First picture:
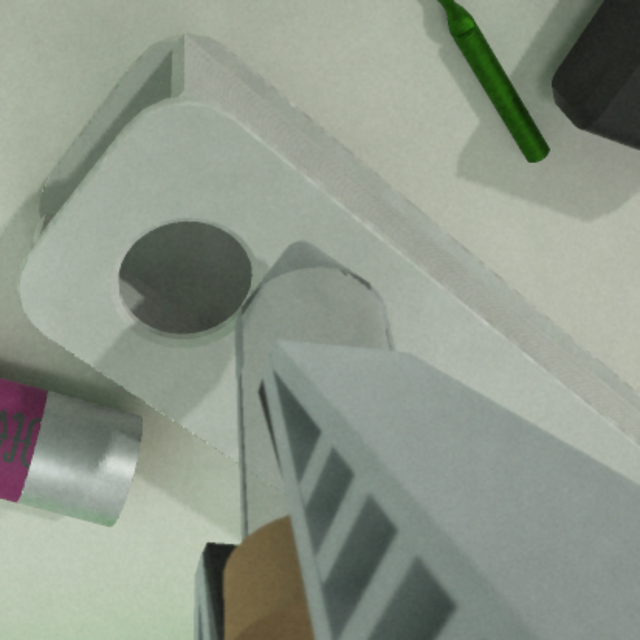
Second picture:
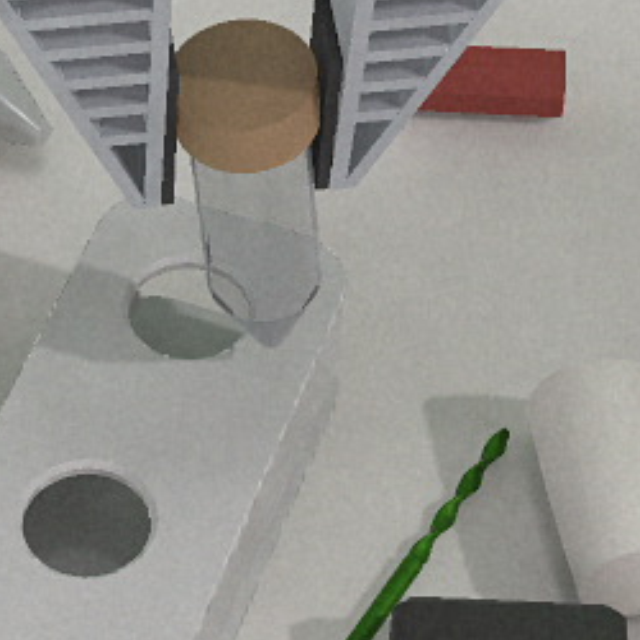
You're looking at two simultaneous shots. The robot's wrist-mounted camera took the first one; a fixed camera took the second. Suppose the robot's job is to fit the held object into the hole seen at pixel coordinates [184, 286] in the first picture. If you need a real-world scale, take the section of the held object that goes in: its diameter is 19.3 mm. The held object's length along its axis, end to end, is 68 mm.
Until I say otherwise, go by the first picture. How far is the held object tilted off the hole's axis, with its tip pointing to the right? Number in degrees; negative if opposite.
+1.5
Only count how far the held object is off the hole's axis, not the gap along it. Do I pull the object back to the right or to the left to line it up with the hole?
left
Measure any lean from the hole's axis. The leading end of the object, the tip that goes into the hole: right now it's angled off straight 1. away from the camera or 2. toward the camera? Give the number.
2
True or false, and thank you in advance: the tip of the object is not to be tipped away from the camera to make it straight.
False
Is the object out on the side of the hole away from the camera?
No
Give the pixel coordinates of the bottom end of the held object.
[299, 255]
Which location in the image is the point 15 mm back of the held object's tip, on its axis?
[307, 318]
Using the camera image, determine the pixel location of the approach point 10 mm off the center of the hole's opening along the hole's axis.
[184, 319]
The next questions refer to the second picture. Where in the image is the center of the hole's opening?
[189, 306]
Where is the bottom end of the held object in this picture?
[271, 337]
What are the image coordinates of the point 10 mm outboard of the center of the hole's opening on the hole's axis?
[189, 271]
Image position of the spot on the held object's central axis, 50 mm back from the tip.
[250, 150]
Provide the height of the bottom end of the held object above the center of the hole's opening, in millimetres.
7.6 mm
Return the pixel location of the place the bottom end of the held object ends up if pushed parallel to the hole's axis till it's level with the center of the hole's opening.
[270, 363]
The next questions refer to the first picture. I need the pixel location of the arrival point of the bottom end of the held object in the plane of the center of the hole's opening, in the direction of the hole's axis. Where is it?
[295, 231]
